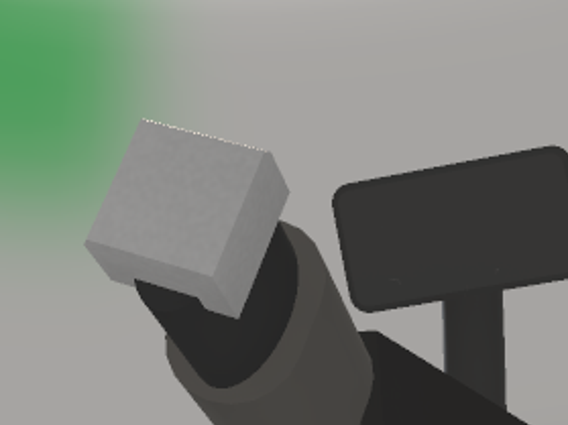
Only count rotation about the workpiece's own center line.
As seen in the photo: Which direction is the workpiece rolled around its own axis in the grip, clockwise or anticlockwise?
clockwise
